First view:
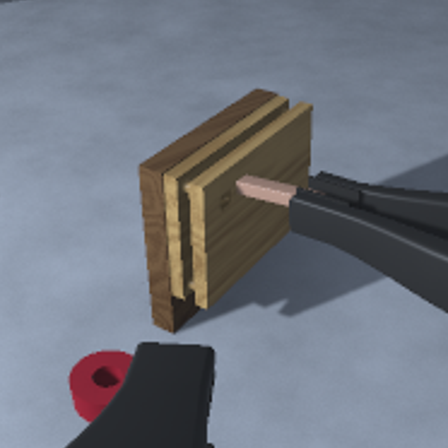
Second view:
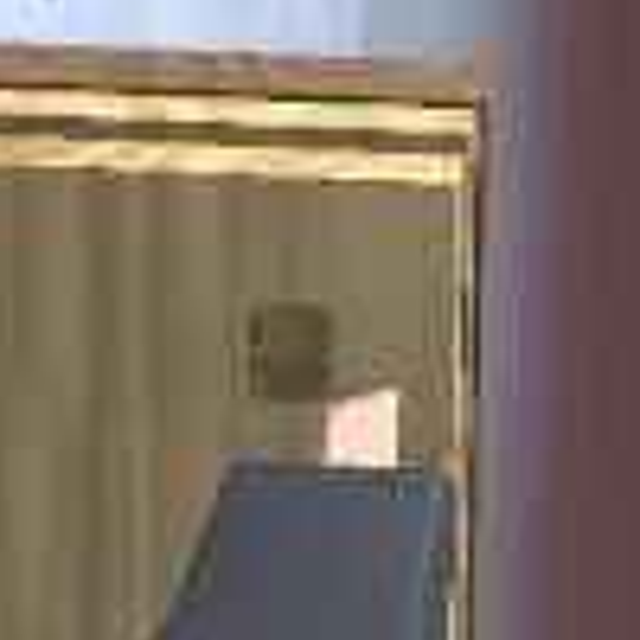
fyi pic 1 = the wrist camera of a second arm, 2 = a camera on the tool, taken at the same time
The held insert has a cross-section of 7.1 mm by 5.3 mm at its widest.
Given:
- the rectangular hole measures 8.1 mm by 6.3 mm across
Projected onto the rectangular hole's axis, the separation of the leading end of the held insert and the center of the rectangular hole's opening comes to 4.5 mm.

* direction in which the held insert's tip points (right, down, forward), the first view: [-0.85, -0.19, 0.50]
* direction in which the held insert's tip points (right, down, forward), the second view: [-0.06, -0.22, 0.97]
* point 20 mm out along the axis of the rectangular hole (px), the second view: (243, 474)
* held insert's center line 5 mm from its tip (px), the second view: (359, 460)
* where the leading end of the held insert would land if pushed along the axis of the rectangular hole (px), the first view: (232, 181)
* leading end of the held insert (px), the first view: (241, 184)
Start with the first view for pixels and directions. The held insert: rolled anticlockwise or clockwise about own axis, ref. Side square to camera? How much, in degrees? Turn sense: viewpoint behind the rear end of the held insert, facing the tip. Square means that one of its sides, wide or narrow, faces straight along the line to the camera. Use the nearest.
Unclear from this view: probably between 24° anticlockwise and 84° anticlockwise. I'd look again from closer, or from another side.
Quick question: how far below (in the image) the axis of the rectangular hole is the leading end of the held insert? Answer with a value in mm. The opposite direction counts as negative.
-8
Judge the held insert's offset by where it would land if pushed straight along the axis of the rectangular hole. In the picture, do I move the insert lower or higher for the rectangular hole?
Move it lower in the picture.
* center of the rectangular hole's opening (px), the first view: (226, 200)
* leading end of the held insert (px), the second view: (362, 430)
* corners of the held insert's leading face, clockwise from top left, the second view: (330, 386), (399, 389), (393, 473), (325, 470)
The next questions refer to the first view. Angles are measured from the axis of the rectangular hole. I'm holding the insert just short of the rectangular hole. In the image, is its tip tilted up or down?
Down
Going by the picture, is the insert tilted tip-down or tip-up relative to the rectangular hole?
tip-down
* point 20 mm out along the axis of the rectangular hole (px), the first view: (271, 215)
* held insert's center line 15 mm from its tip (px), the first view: (275, 192)
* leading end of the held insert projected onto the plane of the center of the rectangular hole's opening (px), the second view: (369, 404)
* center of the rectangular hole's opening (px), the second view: (289, 354)
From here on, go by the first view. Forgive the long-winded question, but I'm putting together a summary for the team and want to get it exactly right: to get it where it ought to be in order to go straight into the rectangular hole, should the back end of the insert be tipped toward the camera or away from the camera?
Away
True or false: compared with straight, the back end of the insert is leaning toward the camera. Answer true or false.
true
